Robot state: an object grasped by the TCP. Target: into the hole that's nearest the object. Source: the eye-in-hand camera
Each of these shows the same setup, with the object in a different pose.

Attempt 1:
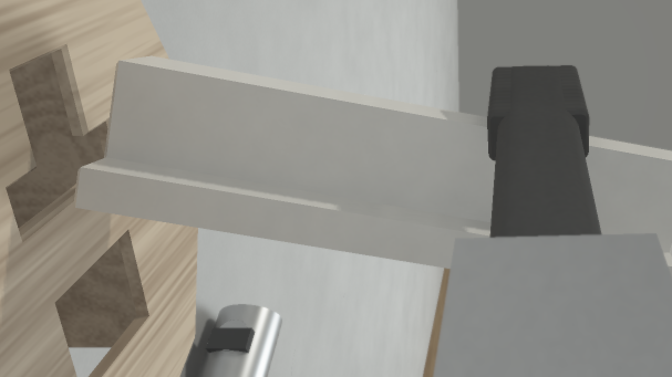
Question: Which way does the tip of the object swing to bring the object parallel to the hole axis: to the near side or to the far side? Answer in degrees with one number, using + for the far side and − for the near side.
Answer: 4
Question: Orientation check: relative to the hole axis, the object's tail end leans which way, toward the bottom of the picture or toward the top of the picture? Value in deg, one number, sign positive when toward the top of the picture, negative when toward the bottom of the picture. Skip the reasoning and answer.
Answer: -10
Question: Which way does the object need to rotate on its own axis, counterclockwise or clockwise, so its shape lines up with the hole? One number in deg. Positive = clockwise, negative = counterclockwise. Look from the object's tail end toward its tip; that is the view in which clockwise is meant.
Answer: -14
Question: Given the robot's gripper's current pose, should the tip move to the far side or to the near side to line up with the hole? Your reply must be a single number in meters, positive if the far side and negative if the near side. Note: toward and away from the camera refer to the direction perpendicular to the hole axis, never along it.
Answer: -0.003
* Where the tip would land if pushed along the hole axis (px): [71, 121]

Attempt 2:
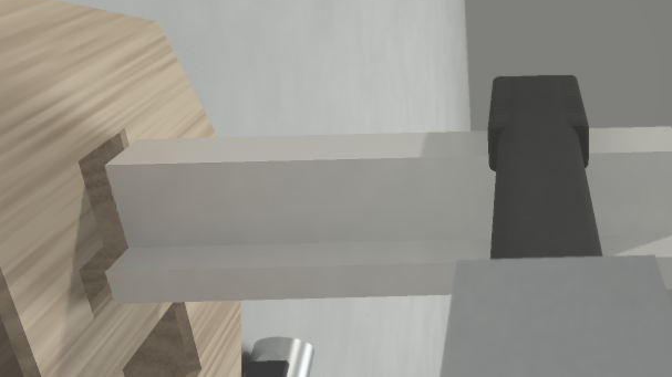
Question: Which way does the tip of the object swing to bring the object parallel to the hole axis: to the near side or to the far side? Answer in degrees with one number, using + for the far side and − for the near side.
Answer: 0
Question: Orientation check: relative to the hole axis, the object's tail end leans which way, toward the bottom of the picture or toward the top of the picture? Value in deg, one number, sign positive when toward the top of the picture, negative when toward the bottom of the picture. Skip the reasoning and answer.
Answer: 0
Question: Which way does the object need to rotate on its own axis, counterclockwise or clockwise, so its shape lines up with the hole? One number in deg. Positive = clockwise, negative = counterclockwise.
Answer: 0
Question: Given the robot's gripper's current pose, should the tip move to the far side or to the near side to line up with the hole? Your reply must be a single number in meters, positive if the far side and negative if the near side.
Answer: 0.000
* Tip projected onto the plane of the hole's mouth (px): [121, 209]

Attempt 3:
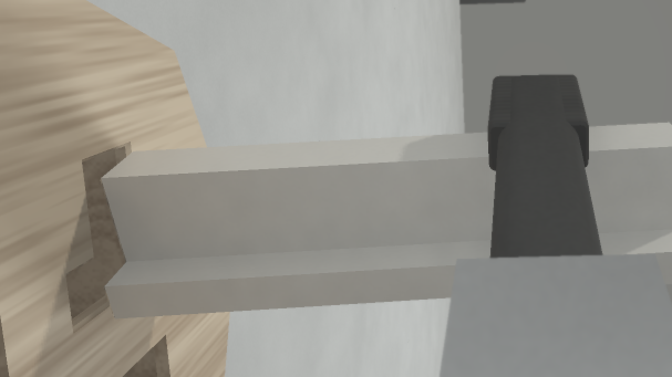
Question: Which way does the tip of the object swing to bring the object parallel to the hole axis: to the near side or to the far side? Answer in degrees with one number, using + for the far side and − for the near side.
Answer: 1
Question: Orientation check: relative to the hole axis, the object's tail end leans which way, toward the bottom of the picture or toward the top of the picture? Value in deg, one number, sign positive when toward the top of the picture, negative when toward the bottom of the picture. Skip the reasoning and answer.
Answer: 1
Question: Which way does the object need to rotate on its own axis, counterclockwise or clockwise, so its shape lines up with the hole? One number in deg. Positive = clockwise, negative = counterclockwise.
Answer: 13
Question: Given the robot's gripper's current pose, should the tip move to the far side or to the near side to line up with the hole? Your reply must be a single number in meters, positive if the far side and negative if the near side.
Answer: -0.002
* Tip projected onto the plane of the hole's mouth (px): [124, 222]

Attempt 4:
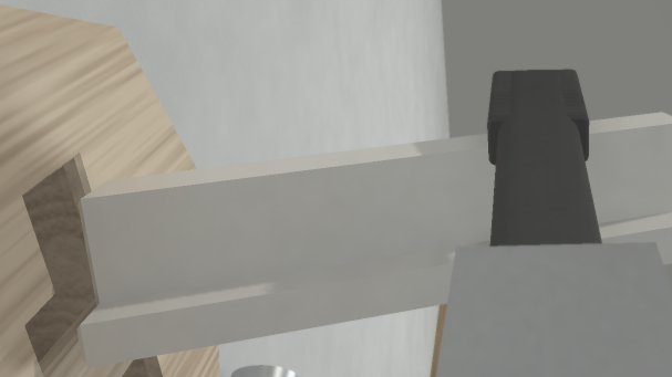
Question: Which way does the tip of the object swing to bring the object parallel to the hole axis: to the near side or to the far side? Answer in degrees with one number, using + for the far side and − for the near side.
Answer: 8
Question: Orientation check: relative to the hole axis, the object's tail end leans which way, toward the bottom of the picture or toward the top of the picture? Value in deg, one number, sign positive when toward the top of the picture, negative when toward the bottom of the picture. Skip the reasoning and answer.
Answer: 6
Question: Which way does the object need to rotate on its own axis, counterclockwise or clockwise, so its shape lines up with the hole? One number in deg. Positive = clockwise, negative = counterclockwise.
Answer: -12
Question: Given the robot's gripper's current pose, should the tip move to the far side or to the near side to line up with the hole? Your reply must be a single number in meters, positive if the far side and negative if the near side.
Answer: -0.002
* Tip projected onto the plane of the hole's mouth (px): [84, 261]

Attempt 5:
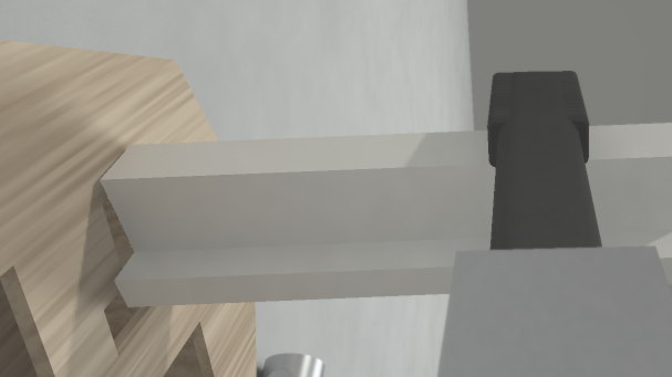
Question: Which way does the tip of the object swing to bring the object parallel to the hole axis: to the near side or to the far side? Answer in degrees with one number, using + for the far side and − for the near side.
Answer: 0
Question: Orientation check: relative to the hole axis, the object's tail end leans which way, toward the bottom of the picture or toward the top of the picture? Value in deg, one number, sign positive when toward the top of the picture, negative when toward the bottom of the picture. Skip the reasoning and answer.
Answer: 1
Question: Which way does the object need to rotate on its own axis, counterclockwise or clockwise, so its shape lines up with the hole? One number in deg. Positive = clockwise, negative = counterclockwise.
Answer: 10
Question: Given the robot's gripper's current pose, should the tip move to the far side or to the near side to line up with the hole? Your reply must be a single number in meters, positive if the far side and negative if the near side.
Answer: 0.004
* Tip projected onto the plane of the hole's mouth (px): [132, 212]

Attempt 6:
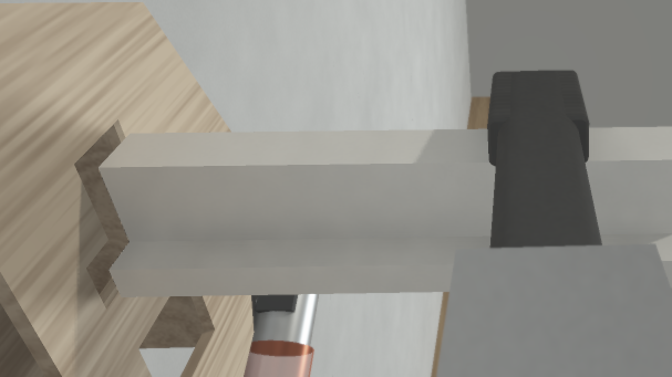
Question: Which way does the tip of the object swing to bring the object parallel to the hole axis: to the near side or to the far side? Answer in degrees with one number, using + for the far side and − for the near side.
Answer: 0
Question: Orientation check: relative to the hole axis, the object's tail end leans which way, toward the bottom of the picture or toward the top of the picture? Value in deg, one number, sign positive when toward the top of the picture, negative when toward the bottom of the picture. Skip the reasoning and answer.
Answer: 0
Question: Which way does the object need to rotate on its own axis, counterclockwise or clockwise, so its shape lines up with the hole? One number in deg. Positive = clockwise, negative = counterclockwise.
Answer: 0
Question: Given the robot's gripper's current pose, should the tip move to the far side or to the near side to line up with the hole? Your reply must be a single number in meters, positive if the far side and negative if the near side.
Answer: 0.000
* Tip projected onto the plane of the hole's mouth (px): [121, 202]
